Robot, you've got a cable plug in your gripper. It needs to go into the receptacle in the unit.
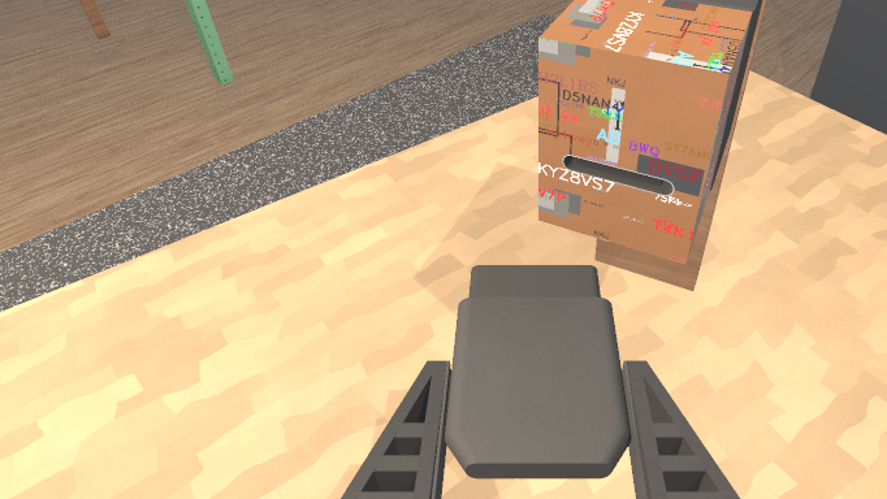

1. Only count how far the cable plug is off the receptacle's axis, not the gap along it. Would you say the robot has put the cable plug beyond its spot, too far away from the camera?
Yes

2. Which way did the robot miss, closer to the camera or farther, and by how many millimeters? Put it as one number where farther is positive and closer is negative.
+9 mm

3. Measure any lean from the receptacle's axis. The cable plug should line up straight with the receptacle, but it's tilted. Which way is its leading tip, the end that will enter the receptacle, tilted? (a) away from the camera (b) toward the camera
a

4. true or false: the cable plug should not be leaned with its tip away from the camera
true

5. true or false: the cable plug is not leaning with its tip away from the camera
false

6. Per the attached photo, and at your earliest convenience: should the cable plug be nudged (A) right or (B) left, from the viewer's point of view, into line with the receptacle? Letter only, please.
A

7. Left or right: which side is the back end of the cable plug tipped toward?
Right

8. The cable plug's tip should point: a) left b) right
b
